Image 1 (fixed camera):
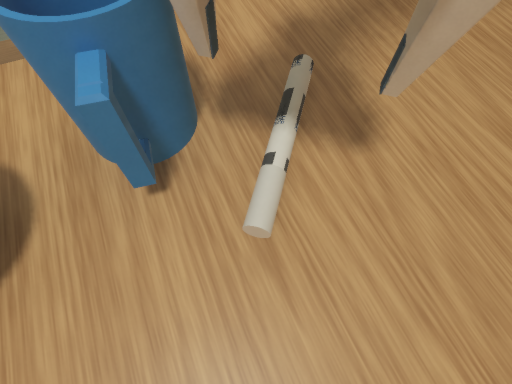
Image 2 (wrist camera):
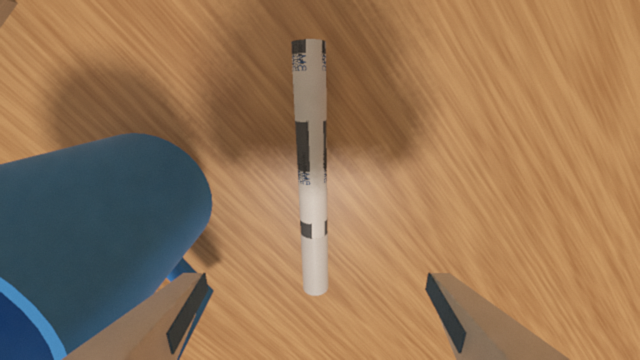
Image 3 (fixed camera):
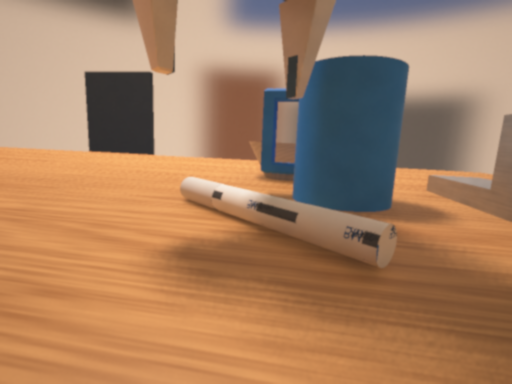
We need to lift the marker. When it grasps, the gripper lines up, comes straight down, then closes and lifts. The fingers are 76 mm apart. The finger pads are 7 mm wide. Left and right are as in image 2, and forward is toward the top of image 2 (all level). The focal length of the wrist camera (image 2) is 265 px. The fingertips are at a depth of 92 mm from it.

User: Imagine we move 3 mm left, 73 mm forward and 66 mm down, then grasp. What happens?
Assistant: It's held firmly, and lifts cleanly.

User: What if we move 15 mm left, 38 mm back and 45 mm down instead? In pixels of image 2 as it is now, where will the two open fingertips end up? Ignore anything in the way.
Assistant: (222, 280) and (359, 280)

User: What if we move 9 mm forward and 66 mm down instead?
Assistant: (250, 186) and (383, 187)
